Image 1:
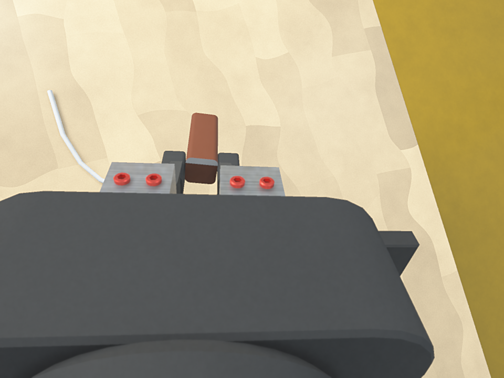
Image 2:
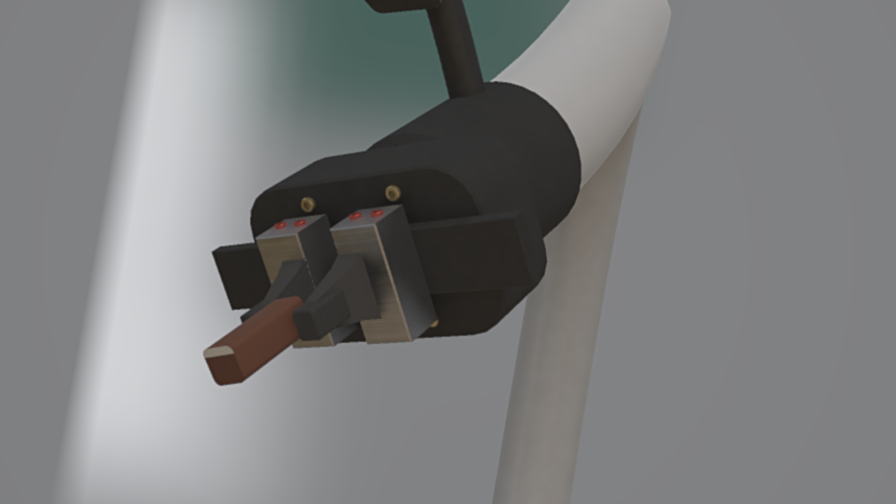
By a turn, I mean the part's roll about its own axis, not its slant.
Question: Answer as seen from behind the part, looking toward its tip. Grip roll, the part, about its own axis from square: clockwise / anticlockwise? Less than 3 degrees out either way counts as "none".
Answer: Clockwise

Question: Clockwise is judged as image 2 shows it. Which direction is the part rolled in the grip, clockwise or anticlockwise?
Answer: Anticlockwise

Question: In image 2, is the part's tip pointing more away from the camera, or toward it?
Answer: Toward
